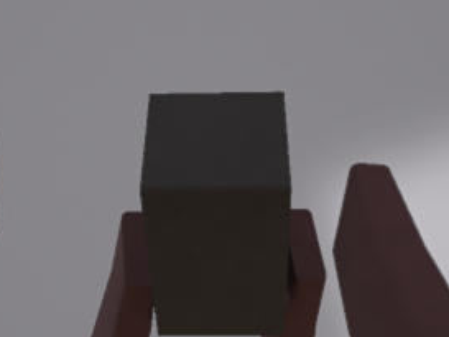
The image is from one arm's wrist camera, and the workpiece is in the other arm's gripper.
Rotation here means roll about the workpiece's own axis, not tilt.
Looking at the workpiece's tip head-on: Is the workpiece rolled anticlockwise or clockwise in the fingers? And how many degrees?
clockwise, 7°
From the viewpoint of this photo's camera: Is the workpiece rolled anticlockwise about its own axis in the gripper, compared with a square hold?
no
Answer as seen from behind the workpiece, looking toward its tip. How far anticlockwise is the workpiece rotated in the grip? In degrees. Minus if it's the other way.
7
